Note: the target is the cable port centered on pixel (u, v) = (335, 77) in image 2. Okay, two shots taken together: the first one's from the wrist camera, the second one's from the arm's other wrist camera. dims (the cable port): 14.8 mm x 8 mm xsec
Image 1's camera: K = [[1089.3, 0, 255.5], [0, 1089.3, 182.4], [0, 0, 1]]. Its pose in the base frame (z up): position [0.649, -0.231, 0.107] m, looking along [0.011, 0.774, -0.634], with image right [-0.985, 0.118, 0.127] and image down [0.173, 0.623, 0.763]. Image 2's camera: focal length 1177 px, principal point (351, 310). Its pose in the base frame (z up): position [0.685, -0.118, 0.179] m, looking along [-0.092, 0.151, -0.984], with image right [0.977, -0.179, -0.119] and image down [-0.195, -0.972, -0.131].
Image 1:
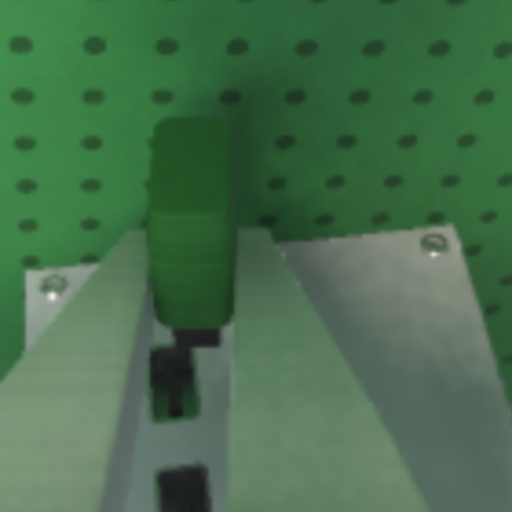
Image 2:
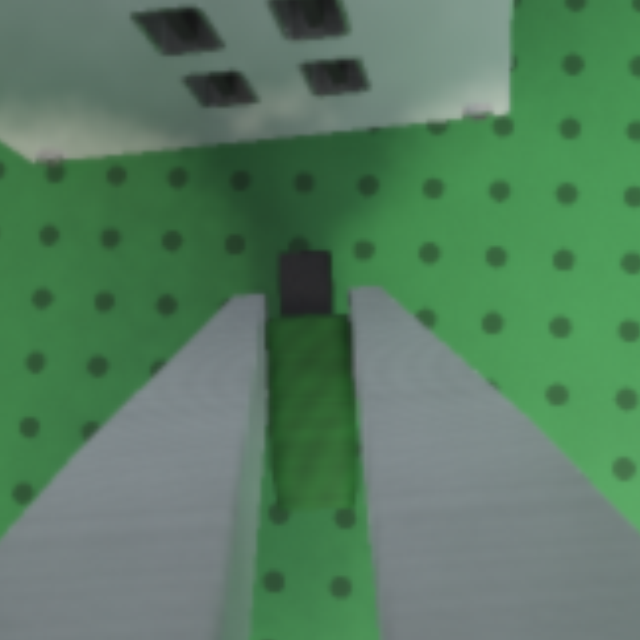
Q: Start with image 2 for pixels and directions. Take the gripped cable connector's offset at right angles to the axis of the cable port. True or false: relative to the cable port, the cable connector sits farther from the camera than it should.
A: False
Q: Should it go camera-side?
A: No.
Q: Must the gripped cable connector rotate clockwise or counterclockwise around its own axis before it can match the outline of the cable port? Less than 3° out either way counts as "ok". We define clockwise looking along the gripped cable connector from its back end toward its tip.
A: counterclockwise
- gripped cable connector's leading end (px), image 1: (198, 309)
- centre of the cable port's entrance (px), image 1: (172, 381)
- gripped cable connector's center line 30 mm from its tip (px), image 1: (191, 191)
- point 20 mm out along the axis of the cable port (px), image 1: (164, 322)
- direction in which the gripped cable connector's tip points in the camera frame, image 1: [-0.01, 0.64, 0.77]
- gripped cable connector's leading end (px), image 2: (305, 260)
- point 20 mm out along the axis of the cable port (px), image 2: (344, 205)
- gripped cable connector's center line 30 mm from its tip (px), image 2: (316, 466)
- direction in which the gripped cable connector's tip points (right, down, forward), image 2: [-0.05, -0.99, 0.14]
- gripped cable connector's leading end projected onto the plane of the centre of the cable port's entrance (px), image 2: (293, 73)
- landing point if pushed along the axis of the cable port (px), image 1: (206, 395)
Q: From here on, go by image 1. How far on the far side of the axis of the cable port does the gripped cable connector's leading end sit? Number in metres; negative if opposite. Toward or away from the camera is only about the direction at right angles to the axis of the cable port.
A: -0.0037
